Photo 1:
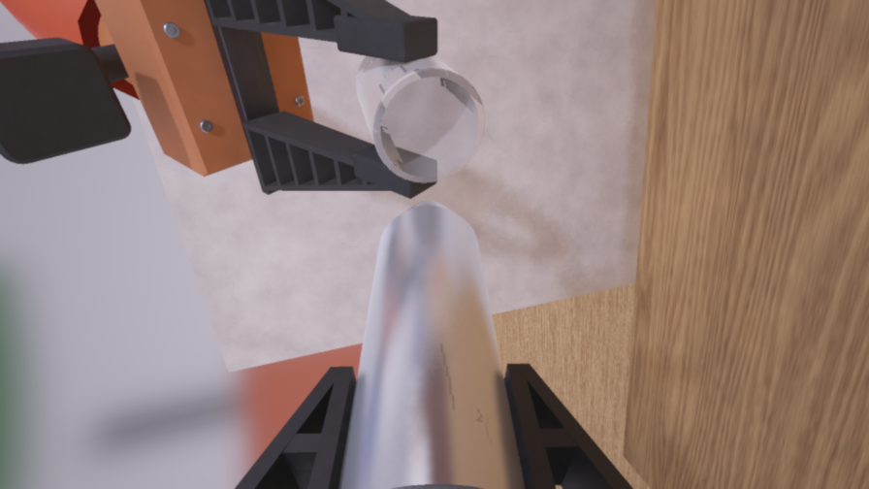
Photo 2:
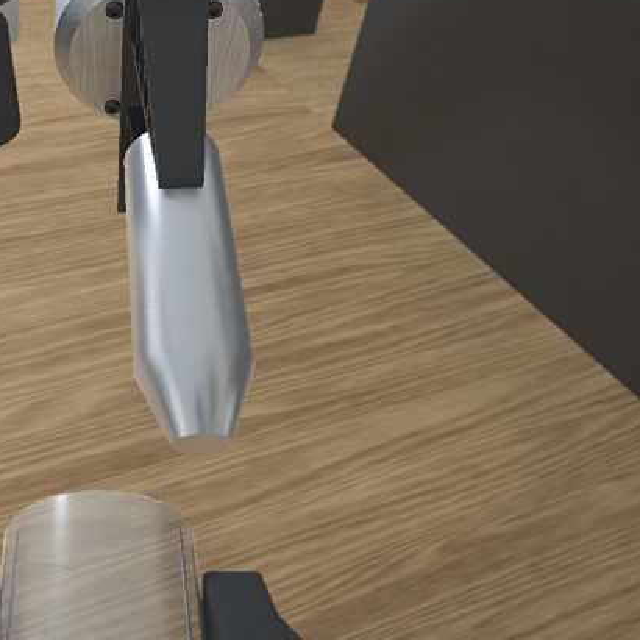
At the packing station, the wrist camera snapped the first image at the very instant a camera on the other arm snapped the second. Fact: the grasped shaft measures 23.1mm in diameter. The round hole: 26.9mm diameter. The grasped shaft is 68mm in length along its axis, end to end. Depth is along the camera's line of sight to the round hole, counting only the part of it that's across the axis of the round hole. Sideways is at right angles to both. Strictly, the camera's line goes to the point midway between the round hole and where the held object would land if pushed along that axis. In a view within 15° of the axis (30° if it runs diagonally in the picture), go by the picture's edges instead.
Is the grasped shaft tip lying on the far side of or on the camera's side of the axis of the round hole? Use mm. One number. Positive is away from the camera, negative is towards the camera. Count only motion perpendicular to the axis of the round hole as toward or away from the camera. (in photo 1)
14.2

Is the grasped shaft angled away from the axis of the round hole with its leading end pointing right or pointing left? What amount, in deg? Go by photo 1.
right, 12°

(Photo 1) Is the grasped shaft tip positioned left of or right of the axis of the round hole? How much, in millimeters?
left, 12.1 mm

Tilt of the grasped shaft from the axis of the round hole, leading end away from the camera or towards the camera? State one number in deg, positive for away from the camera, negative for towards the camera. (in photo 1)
7
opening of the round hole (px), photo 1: (431, 130)
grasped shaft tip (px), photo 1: (428, 218)
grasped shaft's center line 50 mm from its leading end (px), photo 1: (430, 389)
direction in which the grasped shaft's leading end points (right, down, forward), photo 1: [-0.02, -0.59, 0.81]
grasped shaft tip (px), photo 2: (201, 443)
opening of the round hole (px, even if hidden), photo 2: (99, 538)
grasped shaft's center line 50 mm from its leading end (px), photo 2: (177, 218)
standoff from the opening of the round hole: 14.2 mm
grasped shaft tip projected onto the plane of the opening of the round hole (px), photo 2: (212, 524)
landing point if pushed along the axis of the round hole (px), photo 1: (416, 193)

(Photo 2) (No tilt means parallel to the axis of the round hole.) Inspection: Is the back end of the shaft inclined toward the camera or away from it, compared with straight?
The back end is inclined 14° toward the camera.

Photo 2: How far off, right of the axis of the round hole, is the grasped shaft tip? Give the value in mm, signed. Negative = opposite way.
18.4

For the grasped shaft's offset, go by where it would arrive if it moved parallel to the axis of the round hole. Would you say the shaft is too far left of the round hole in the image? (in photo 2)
No
